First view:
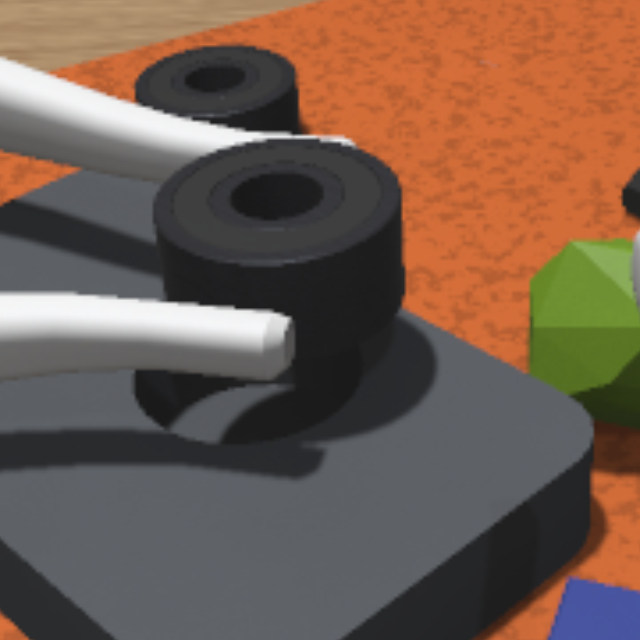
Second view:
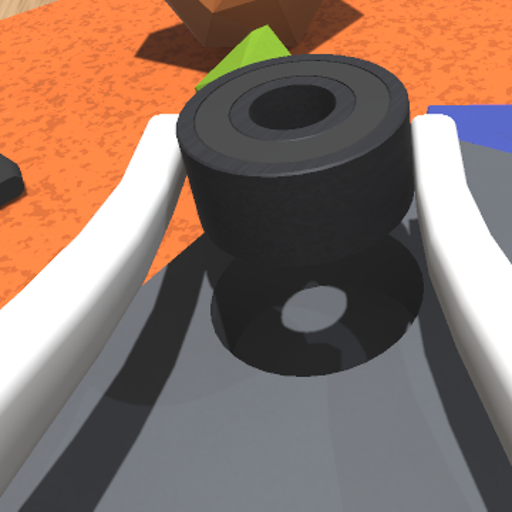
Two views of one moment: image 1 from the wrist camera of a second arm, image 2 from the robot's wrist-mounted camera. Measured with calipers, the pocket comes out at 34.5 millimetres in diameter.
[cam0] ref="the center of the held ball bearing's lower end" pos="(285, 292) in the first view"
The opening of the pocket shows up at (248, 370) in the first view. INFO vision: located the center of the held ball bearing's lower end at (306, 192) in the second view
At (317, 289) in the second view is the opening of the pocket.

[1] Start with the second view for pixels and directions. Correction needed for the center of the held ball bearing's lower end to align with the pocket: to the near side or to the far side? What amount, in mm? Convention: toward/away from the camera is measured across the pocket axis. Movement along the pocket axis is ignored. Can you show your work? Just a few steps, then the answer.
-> The second view: lower end at (306, 192), pocket at (317, 289)
The first view: lower end at (285, 292), pocket at (248, 370)
Let g be the gap along the axis, d the offset away from the second view's camera, and s the offset to the right in the second view
s ≈ 1.0 mm
In the second view it looks 15.2 mm out along the axis: 0.72 g + 0.7 d = 15.2
In the first view it looks 6.6 mm across the axis (right is positive): 0.98 d - 0.19 s = 6.6
Solving: g = 14.4 mm, d = 6.9 mm
Answer: 6.9 mm to the near side
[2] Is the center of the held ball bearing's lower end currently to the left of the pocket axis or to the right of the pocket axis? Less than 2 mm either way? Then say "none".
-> none
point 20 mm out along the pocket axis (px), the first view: (235, 256)
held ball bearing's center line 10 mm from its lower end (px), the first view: (280, 232)
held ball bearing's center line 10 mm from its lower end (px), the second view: (298, 139)
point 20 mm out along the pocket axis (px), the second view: (300, 191)
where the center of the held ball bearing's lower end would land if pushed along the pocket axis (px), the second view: (318, 260)
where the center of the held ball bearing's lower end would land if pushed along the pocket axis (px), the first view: (293, 373)
